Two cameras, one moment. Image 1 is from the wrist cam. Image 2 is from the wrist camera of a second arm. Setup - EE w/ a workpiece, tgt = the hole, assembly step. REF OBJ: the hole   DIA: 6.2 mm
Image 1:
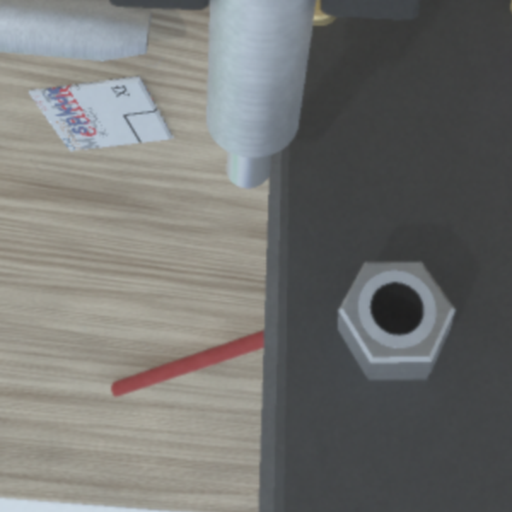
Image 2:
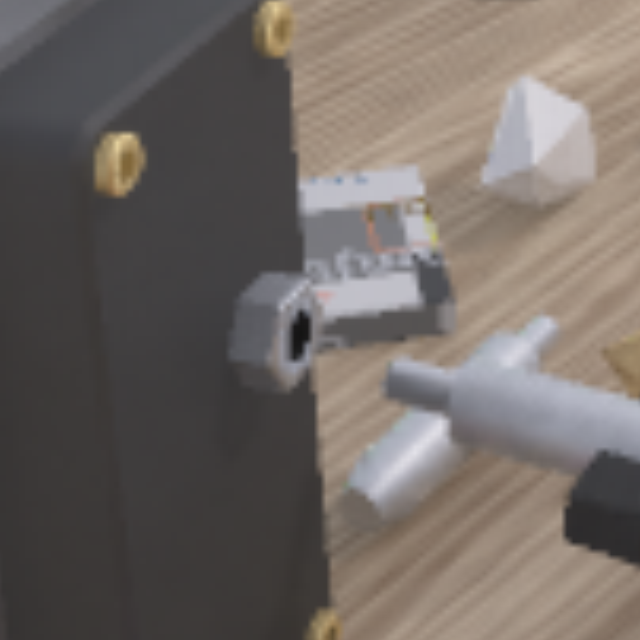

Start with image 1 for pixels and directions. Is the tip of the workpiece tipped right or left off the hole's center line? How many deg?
6.1° left
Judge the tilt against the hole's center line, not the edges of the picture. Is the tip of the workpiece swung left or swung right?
It's swung left.
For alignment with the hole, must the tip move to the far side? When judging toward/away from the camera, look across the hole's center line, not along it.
no
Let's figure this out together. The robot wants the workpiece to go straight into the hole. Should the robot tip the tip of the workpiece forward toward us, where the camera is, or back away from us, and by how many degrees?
Back away from us, 3.1 degrees.
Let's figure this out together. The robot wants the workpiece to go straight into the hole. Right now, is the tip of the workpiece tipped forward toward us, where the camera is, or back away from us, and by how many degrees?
Forward toward us, 3.1 degrees.
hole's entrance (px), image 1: (397, 308)
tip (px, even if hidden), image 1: (248, 173)
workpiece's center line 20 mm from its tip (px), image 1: (257, 68)
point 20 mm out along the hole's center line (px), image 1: (409, 221)
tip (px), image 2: (389, 377)
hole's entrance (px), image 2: (298, 335)
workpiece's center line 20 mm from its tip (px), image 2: (532, 418)
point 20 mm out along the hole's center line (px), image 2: (459, 360)
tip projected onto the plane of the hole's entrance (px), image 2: (372, 374)
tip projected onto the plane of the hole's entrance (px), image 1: (249, 182)
